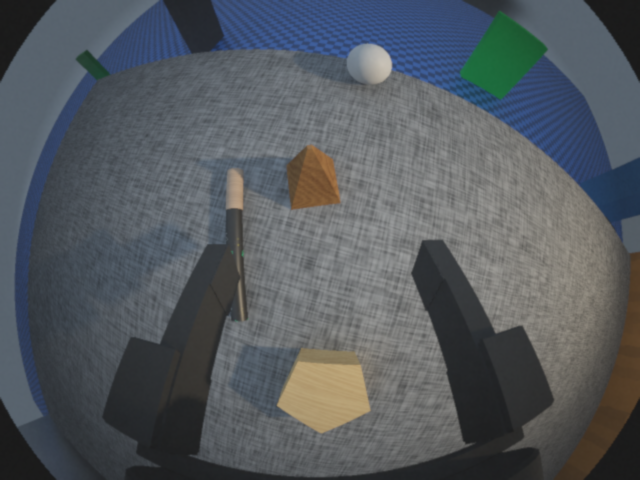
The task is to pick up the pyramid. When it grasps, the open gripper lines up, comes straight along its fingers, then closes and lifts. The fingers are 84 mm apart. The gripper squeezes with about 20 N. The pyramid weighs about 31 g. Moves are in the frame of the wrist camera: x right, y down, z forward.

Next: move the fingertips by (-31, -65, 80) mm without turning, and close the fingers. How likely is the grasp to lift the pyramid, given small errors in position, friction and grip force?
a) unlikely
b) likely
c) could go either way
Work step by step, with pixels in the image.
Open fingertips: (238, 176) and (336, 171)
Their height above the table: 29 mm
Way in: clear.
The fingers overlap it by 19 mm from their tips.
Width at the pads: 31 mm
Once gripped, the pads press on it about 20° from head-on.
Weight: about 31 g
Center of mass: (312, 175)
The pads can hold that.
Answer: b
